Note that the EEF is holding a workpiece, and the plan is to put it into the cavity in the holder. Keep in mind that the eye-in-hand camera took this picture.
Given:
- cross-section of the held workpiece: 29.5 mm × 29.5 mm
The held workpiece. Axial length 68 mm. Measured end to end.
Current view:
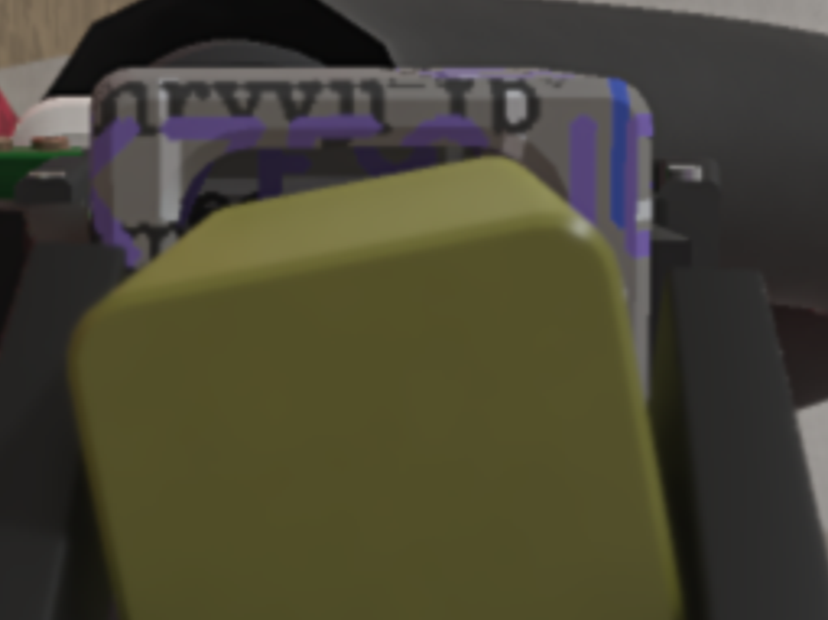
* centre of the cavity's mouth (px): (367, 335)
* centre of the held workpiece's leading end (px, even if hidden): (390, 353)
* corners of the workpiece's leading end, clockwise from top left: (193, 221), (523, 157), (585, 484), (259, 545)
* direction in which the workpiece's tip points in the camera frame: [0.03, -0.10, 0.99]

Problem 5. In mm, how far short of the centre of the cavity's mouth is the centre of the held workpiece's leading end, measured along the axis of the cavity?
Can't tell exactly when looking along the axis: probably 16 to 38 mm. A side view would help.
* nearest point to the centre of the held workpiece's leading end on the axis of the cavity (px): (417, 390)
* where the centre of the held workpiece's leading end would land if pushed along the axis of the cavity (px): (343, 303)

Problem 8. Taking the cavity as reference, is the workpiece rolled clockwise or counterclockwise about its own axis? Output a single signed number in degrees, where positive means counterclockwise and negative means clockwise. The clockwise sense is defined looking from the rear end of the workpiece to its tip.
+11

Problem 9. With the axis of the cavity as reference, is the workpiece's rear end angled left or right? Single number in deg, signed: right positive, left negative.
-9

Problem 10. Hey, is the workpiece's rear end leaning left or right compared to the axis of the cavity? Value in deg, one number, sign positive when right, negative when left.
-9

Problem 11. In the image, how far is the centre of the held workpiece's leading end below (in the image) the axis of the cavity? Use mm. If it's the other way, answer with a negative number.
-3.2

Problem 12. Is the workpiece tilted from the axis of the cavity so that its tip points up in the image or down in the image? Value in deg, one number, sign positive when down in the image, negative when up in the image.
+2

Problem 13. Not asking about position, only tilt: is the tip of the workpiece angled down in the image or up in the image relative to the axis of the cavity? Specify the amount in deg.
down, 2°

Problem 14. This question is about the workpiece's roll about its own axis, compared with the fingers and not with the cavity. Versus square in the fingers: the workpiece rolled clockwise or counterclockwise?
counterclockwise
